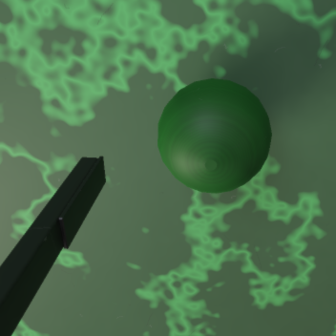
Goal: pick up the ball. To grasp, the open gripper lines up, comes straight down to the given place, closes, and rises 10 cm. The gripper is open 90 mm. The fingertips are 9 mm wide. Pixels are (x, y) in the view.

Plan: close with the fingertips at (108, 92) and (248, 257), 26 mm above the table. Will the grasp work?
No
